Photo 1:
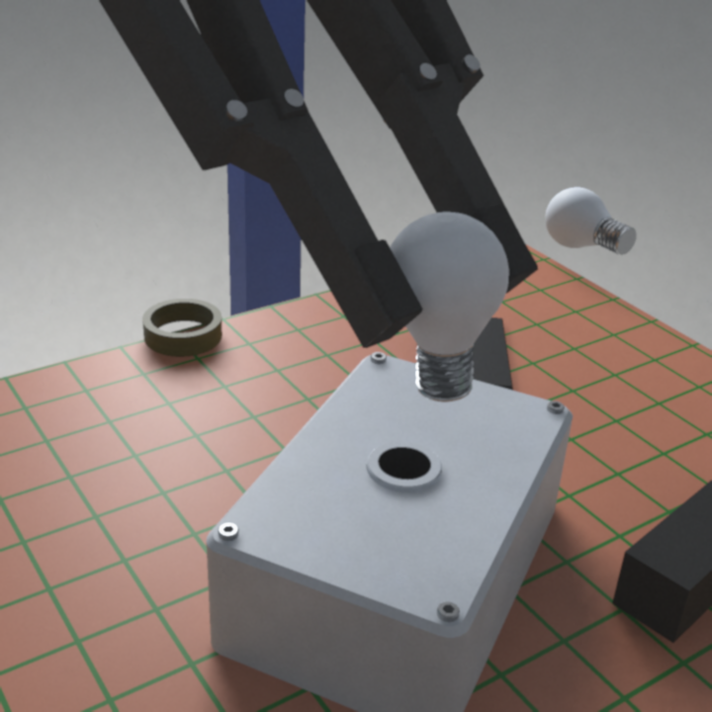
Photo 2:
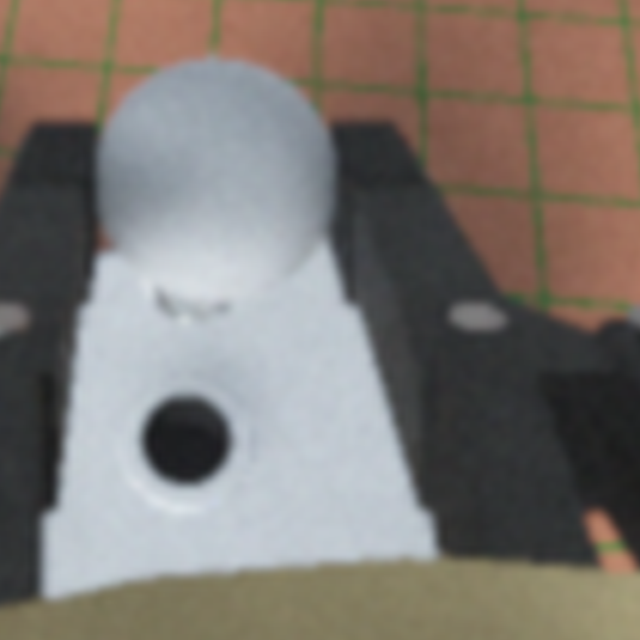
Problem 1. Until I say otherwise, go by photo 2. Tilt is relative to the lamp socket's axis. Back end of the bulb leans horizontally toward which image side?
Right
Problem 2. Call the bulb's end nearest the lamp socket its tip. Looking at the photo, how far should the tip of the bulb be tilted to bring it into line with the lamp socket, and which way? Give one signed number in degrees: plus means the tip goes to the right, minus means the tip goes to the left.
4°
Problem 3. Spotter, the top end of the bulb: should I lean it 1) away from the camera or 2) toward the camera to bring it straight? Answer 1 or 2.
1
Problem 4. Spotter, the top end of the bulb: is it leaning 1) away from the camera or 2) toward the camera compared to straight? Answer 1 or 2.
2
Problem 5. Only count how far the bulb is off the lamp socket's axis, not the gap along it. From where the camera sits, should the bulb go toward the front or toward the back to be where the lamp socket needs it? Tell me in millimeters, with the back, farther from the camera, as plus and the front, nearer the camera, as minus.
-12.1 mm
